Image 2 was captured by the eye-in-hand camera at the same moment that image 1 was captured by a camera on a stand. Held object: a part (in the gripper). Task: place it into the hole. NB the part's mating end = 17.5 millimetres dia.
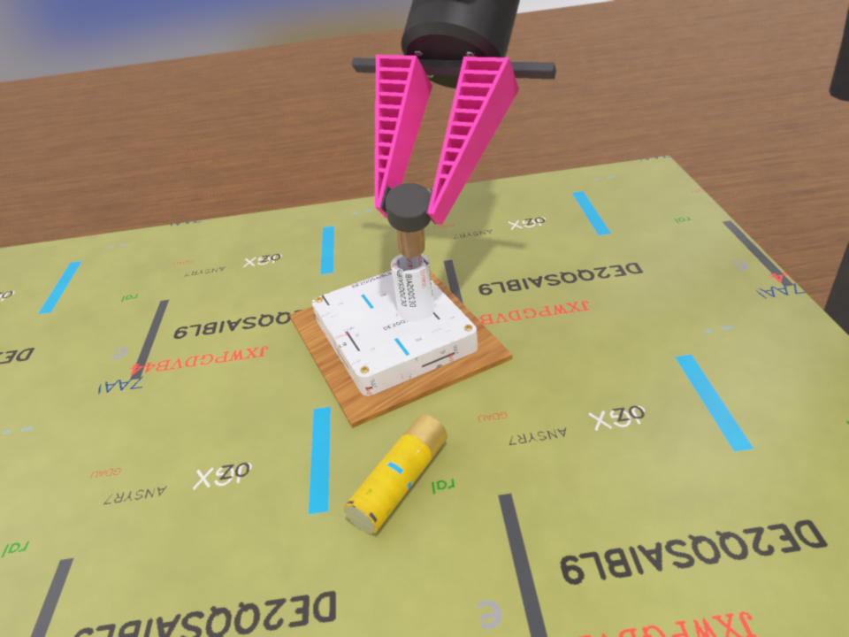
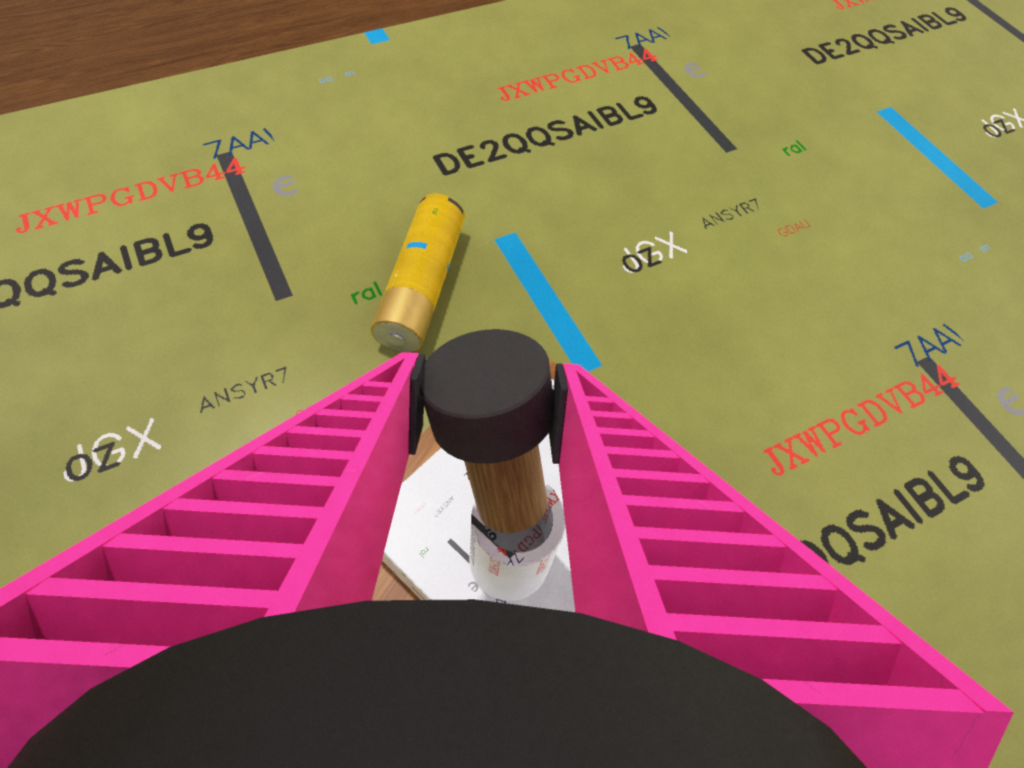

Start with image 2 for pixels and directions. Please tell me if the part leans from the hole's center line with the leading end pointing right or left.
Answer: right
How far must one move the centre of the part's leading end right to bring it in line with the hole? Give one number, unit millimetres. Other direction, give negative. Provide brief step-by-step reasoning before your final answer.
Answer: Leading end at (512, 503), hole at (518, 518)
Gap along the axis ≈ 11.7 mm
Pushed straight in, it lands at (509, 519)
Its miss has a component of 8.8 px left
Scale that way ≈ 3.8 px/mm
Offset = 8.8 / 3.8 = 2.3 mm
So: 2.3
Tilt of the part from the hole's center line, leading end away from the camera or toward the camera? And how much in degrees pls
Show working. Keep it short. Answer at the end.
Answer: Leading end at (512, 503)
30 mm back along its center line: (494, 419)
If it were straight, that would be at (521, 453)
The difference has a component of 32.1 px away from the camera
At about 4.22 px/mm, that's 32.1 / 4.22 = 7.6 mm
Its back end leans asin(7.6 / 30) = 15° that way, so its leading end points toward the camera
So: toward, 15 degrees
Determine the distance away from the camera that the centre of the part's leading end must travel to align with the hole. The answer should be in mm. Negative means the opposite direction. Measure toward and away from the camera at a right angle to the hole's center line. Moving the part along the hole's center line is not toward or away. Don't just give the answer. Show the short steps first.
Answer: Image 2: leading end at (512, 503), hole at (518, 518)
Image 1: leading end at (411, 246), hole at (409, 262)
Let g be the gap along the axis, d the offset away from image 2's camera, and s the offset to the right in image 2
s ≈ -2.3 mm
In image 2 it looks 3.1 mm out along the axis: 0.33 g + 0.94 d + 0.02 s = 3.1
In image 1 it looks 9.4 mm out along the axis: 0.84 g - 0.43 d + 0.33 s = 9.4
Solving: g = 11.7 mm, d = -0.8 mm
So: 0.8
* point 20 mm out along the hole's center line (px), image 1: (406, 235)
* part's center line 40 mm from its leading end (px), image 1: (409, 204)
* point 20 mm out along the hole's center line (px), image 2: (524, 490)
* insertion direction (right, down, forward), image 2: [-0.06, 0.50, 0.86]
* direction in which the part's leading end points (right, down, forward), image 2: [0.13, 0.73, 0.67]
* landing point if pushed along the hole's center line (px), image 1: (413, 262)
